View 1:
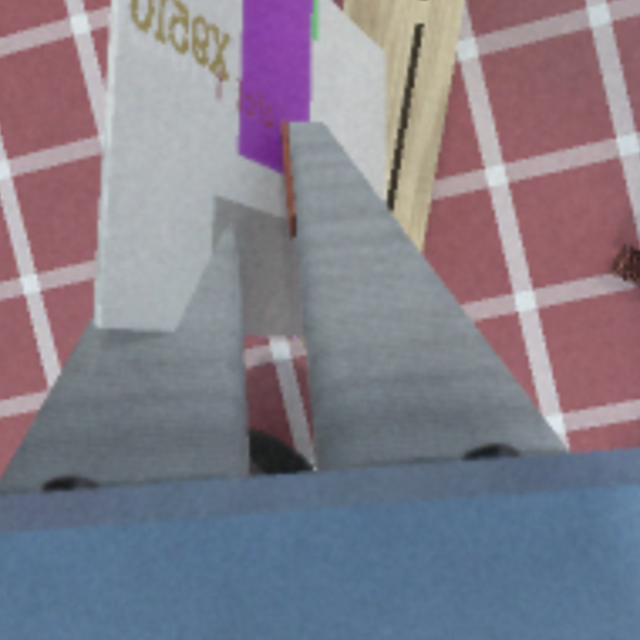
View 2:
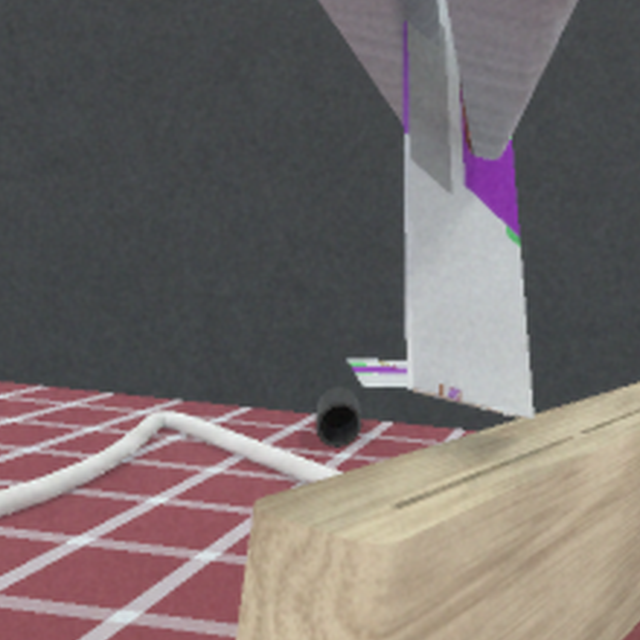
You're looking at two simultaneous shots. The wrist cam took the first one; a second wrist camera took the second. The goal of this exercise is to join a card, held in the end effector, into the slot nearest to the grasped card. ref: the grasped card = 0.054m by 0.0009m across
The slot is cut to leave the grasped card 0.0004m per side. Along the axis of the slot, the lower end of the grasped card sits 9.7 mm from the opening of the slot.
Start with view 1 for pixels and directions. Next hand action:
Tilt the card's rear end 15 degrees right and 13 degrees toward the bottom of the picture, pivoting on its tip. Turn it 12 degrees clockwise, as seen from its rear end. Move the card 1.9 mm right and 5.4 mm toward the top of the picture. Then push it straight in.
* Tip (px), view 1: (383, 195)
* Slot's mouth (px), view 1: (396, 164)
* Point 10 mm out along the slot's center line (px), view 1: (393, 166)
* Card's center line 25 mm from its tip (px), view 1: (334, 169)
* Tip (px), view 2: (483, 407)
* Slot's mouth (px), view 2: (500, 465)
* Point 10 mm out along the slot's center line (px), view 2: (506, 402)
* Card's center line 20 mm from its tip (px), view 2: (476, 284)
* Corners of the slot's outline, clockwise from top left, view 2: (393, 504), (567, 436), (574, 438), (402, 507)
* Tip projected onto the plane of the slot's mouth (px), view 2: (477, 471)
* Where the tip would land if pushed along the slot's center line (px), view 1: (386, 191)

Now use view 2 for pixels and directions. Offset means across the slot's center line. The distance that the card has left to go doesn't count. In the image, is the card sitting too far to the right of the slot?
No

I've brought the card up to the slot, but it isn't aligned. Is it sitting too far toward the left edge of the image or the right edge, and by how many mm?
The left edge, 3.7 mm
